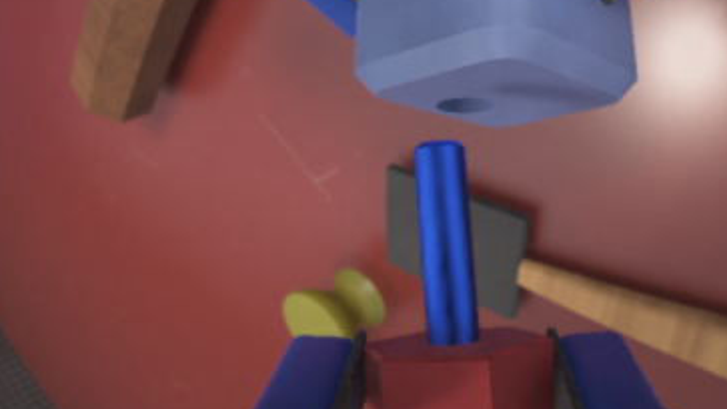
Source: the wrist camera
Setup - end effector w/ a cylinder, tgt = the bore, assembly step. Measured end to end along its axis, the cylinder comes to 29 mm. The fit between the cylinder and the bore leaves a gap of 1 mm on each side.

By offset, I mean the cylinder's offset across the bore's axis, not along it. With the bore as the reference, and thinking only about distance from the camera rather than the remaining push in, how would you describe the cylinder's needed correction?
Further from the camera
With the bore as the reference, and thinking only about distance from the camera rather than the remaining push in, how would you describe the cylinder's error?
Closer to the camera than the target
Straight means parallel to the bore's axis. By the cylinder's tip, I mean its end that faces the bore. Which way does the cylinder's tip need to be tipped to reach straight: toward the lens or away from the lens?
Away from the lens, by 4°.
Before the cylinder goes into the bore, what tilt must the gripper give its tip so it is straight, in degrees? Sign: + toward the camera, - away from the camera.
-4°
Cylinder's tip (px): [438, 142]
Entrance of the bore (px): [465, 105]
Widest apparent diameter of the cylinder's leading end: 38 px
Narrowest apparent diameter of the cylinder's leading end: 5 px
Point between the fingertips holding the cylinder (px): [456, 358]
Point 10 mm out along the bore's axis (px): [466, 188]
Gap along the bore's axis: 6.8 mm
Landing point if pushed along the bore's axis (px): [438, 79]
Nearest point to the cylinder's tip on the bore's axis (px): [466, 161]
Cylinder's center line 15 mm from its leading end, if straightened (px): [440, 290]
